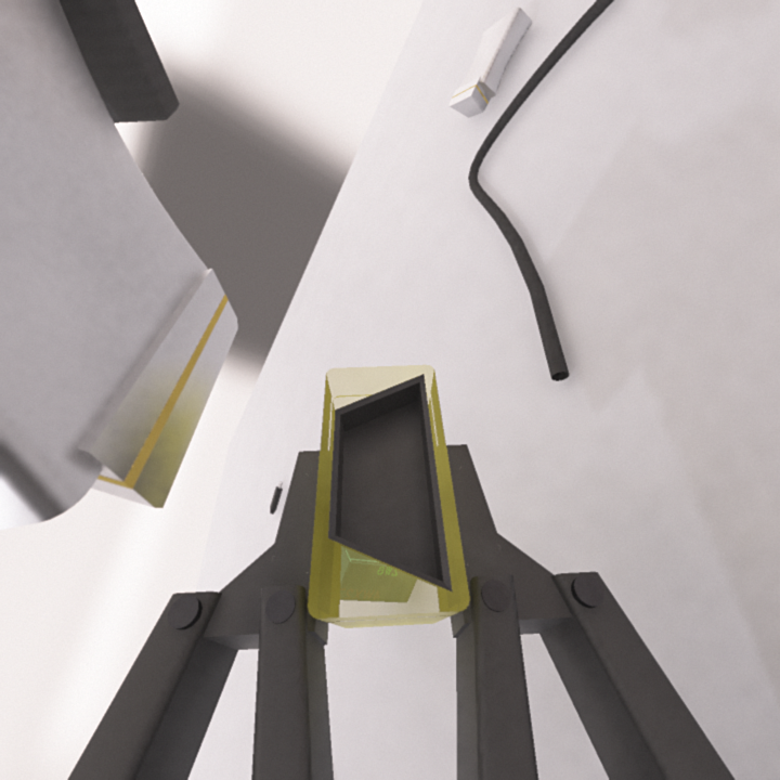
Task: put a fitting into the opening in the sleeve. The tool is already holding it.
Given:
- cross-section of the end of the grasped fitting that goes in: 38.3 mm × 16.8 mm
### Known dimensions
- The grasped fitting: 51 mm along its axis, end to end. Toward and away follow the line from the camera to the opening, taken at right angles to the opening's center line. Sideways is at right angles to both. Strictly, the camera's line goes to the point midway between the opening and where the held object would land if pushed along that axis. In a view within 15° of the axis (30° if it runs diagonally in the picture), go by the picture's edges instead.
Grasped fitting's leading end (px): (157, 404)
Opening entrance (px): (383, 464)
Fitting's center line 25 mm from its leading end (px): (13, 231)
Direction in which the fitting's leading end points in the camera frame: [0.14, 0.73, 0.67]
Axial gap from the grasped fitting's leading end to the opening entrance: 17.1 mm
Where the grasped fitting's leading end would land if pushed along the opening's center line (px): (206, 454)
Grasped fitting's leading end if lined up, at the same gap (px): (382, 415)
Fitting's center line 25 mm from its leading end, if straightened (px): (10, 253)
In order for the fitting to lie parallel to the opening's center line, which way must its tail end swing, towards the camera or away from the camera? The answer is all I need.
Towards
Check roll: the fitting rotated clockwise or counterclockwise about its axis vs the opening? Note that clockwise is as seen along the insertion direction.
Counterclockwise
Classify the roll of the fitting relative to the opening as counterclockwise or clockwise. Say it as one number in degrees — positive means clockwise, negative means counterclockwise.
-3.7
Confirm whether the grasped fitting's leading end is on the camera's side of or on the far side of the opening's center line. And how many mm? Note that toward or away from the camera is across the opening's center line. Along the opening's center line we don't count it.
Far side, 19.6 mm
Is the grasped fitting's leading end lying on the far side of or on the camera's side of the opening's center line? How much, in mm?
Far side, 19.6 mm
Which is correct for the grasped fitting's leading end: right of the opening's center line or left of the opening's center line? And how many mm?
Left, 27.0 mm
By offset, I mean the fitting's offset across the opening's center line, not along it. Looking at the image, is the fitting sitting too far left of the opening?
Yes
